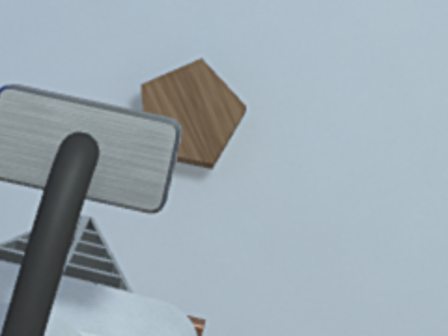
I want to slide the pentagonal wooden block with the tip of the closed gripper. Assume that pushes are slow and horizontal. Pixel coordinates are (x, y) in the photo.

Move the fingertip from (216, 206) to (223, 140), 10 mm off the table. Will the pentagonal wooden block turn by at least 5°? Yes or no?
Yes
